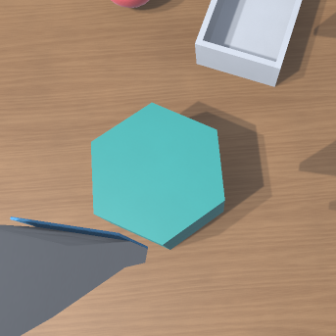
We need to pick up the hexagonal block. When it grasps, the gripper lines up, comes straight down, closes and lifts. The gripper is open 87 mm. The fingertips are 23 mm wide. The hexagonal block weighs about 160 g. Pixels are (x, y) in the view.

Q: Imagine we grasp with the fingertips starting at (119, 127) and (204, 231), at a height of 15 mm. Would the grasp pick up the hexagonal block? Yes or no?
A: Yes
